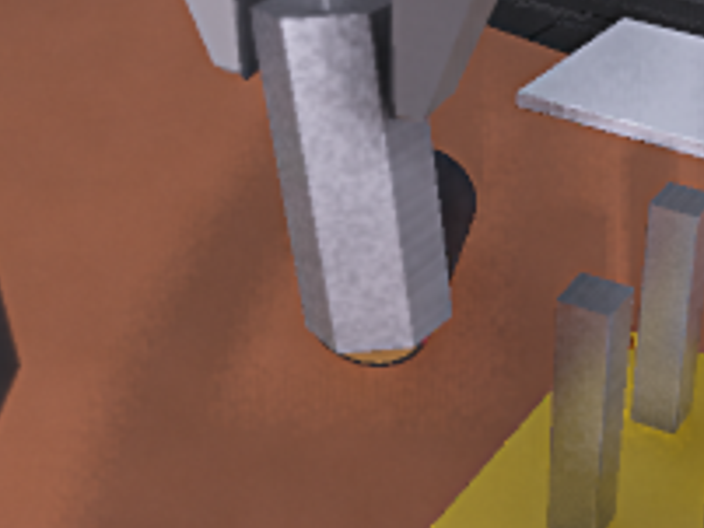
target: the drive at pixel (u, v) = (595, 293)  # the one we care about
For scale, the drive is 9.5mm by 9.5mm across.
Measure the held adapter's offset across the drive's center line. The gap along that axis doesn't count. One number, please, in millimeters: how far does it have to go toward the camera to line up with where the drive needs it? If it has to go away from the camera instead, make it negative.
-16.5 mm
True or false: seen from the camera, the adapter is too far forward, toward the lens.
True
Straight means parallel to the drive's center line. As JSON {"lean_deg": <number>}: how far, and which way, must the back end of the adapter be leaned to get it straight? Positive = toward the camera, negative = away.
{"lean_deg": 7}
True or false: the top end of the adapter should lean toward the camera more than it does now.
True
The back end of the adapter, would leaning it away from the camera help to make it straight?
No
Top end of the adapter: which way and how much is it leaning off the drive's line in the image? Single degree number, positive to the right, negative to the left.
-6°
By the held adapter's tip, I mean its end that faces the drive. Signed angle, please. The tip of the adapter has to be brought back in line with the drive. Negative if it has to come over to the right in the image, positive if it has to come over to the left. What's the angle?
6°
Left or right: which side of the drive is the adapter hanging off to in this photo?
left
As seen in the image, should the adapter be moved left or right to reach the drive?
Right
